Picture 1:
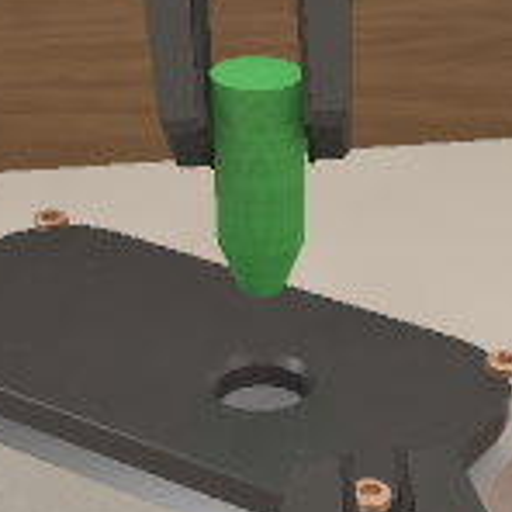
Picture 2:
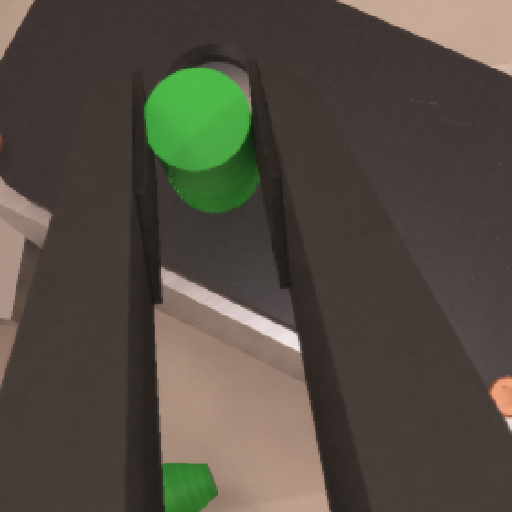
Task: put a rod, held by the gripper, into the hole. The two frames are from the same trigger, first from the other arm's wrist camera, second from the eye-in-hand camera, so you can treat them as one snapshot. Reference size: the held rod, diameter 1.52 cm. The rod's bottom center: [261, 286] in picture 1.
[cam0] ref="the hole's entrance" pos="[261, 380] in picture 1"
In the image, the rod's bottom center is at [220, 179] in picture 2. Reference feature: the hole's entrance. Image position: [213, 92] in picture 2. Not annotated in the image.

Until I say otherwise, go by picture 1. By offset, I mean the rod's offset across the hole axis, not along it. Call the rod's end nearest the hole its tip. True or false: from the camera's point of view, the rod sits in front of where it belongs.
False
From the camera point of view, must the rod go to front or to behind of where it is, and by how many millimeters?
To front, 18.4 mm
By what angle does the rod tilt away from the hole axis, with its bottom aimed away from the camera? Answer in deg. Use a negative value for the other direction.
0
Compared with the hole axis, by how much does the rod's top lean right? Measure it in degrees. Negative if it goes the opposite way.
0
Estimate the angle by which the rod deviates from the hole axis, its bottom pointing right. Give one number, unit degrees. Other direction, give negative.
0
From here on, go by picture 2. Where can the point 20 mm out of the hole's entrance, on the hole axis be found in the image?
[202, 58]
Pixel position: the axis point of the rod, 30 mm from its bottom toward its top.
[202, 135]
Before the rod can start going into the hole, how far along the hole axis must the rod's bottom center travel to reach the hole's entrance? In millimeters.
8.4 mm
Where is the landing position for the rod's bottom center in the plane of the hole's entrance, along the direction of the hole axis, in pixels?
[224, 190]
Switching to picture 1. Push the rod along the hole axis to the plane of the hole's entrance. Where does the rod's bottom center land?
[262, 327]
